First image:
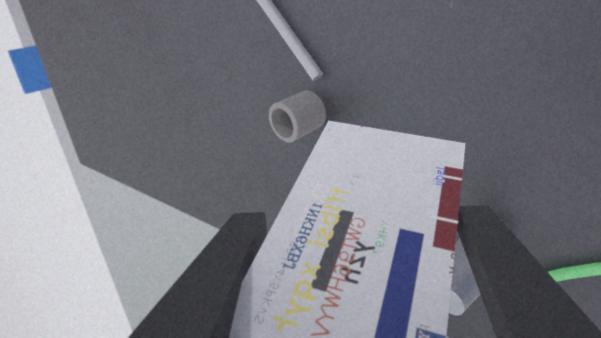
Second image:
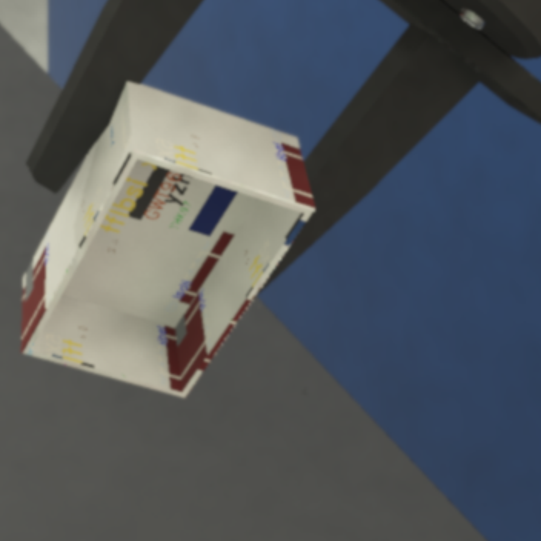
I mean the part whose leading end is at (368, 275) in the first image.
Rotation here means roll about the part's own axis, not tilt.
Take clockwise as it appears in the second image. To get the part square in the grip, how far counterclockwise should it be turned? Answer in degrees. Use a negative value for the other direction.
-17
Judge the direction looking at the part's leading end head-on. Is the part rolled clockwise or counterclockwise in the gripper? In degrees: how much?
Counterclockwise, 17°
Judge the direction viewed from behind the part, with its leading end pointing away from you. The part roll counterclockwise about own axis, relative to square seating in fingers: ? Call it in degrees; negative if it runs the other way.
-17
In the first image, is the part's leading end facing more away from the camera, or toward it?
Away
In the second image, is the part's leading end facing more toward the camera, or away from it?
Toward
